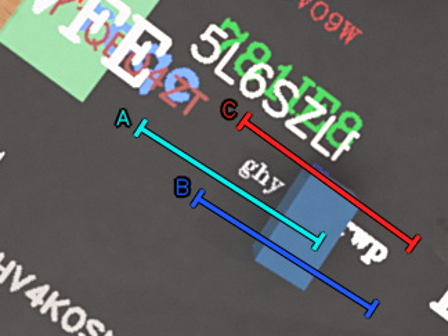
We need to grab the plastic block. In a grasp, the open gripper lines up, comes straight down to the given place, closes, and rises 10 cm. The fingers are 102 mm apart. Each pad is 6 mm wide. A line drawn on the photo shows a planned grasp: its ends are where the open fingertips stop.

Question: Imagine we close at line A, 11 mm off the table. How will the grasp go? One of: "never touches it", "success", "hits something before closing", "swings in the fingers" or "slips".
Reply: hits something before closing
